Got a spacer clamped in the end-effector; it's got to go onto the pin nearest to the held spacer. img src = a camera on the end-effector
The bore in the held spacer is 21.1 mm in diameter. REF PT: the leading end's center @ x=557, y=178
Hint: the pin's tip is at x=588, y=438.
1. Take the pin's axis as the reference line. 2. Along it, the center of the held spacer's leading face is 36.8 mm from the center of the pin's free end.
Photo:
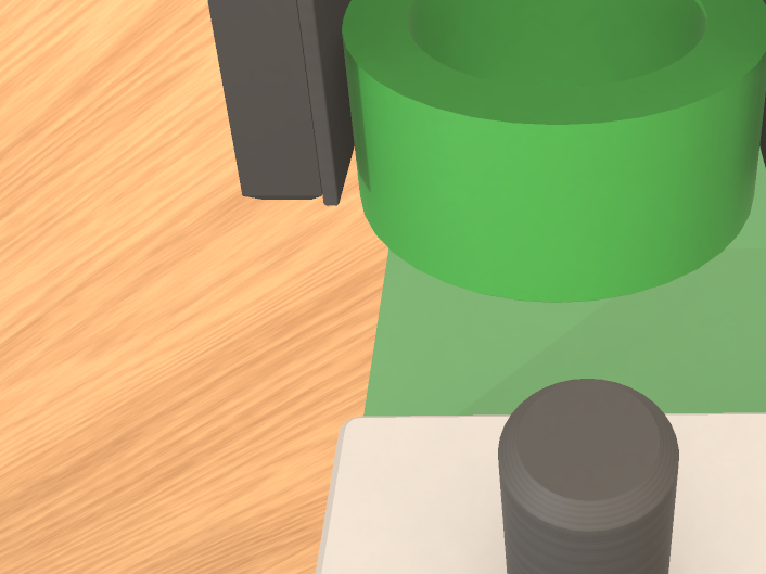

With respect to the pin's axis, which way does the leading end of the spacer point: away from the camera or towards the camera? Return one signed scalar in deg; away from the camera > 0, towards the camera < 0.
-8
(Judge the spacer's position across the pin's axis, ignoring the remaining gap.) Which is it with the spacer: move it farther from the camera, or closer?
Move it farther from the camera, 2.5 mm.
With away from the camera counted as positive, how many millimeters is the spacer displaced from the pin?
-2.5 mm
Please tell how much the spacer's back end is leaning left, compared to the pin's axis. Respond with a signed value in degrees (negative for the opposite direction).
-1
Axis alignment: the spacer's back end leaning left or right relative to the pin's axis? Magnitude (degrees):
right, 1°
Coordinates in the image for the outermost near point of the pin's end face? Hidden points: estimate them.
x=589, y=500
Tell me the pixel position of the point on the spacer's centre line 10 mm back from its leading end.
x=557, y=64
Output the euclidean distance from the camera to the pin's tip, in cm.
12.0 cm
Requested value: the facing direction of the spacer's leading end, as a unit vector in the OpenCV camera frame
[0.00, 0.84, 0.55]
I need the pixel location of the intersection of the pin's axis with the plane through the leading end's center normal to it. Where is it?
x=590, y=157
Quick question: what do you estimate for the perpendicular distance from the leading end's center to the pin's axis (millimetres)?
3.6 mm
